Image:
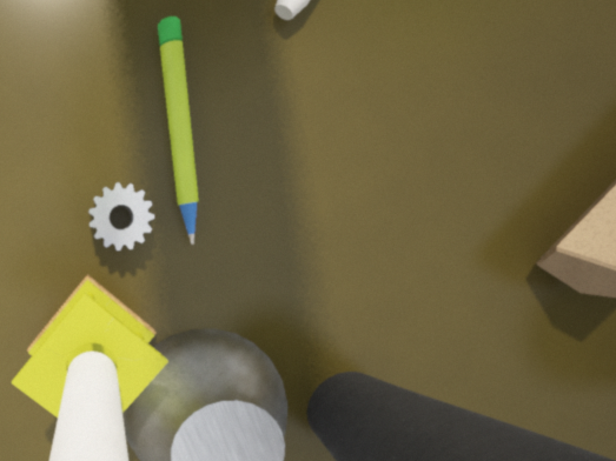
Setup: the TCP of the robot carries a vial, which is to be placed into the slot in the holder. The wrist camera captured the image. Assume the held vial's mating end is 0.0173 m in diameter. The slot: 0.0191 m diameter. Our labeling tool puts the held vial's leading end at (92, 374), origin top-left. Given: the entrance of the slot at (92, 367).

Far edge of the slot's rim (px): (90, 391)
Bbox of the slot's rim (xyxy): [66, 342, 117, 391]
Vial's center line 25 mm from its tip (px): (91, 400)
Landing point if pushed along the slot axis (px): (92, 366)
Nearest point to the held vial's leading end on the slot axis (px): (91, 375)
